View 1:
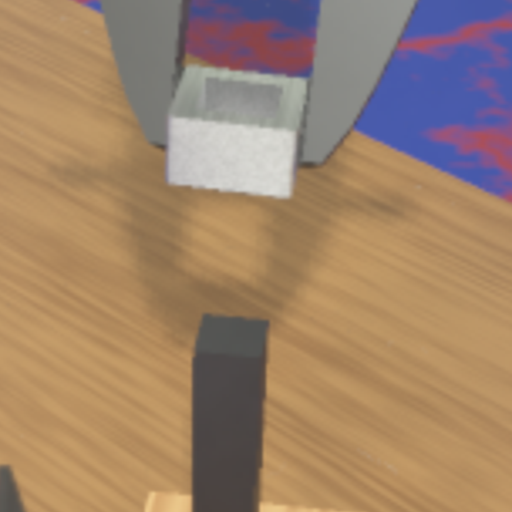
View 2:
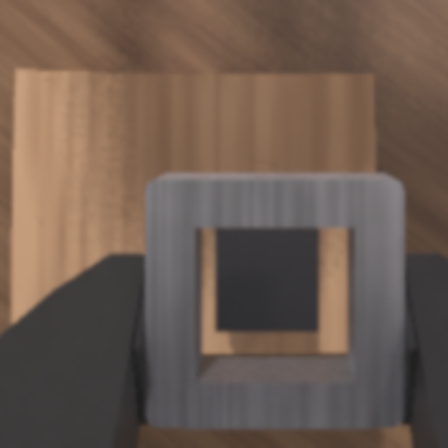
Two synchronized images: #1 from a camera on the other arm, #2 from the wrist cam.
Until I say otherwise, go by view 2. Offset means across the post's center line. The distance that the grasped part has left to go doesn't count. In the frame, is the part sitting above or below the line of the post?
Above
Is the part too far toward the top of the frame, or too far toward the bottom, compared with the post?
Too far toward the top
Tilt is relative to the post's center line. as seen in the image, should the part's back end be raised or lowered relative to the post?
it should be raised.
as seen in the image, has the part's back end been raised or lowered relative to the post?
it's been lowered.
